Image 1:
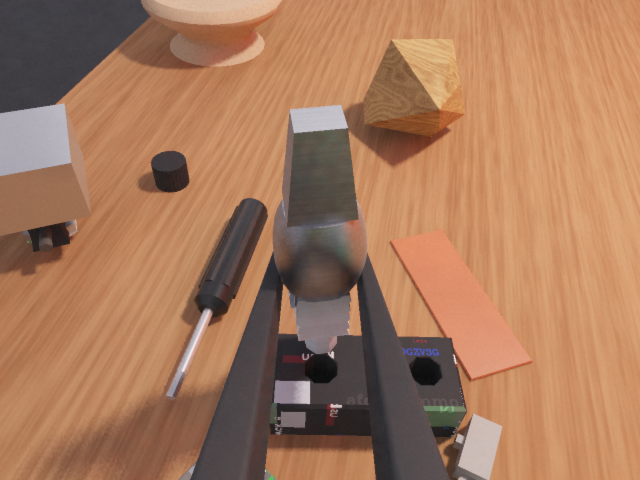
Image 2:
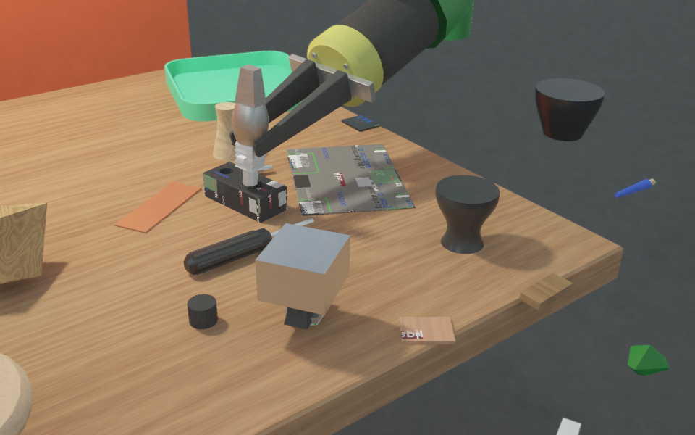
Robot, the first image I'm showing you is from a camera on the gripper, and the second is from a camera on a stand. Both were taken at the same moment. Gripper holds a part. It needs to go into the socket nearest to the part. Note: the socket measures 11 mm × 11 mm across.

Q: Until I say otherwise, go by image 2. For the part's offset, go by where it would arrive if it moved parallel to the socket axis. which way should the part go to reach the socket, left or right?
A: right

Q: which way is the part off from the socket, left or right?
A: left

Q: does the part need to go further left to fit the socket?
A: no

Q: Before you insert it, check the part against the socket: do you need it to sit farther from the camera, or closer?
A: Farther

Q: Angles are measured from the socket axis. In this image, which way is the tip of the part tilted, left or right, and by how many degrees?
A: Left, 2.9 degrees

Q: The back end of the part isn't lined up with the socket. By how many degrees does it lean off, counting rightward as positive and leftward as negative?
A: +2.9°
